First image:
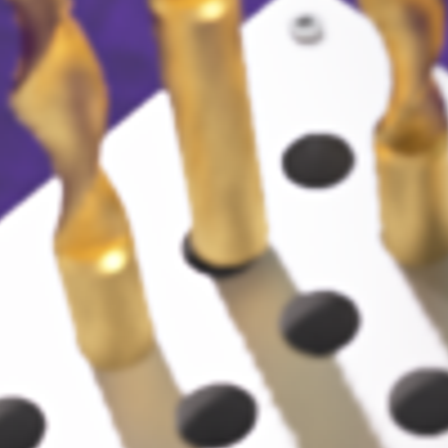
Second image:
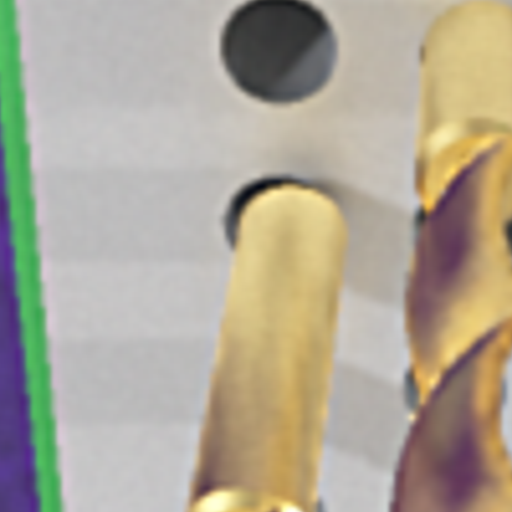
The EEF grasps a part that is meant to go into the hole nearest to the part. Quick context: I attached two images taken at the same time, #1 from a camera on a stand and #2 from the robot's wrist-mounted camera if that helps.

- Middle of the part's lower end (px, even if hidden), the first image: [232, 236]
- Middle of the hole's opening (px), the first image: [219, 245]
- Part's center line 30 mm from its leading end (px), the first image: [201, 47]
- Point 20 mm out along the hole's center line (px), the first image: [198, 126]
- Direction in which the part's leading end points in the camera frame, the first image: [0.00, 0.65, 0.76]
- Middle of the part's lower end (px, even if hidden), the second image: [294, 230]
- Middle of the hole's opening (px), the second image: [278, 225]
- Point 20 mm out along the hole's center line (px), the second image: [256, 373]
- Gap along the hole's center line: 2 mm
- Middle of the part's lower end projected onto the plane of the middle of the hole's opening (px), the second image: [296, 216]
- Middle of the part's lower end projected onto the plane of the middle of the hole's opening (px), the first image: [234, 247]

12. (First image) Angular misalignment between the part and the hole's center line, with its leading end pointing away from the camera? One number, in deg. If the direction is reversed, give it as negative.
-0.7

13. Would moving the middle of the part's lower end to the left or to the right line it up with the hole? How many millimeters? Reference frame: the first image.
Left, 2 mm

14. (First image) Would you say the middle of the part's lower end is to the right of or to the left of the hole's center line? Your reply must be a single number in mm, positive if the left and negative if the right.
-2

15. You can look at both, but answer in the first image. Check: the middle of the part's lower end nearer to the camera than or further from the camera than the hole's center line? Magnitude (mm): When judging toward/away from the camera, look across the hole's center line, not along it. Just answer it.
Nearer, 1 mm

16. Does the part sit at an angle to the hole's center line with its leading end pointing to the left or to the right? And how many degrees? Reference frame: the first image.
Left, 0.2 deg
